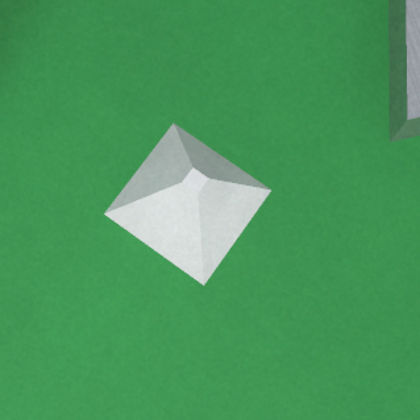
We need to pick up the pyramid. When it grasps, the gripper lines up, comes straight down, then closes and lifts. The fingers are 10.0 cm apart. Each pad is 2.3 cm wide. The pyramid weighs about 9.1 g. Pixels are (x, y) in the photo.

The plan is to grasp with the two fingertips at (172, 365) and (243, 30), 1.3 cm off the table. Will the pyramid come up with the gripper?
No
